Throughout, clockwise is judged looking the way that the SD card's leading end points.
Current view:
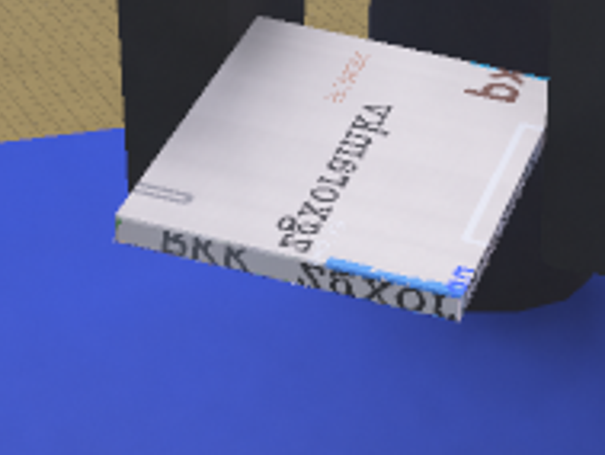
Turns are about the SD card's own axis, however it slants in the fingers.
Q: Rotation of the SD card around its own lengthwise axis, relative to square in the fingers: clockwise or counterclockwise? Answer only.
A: Counterclockwise
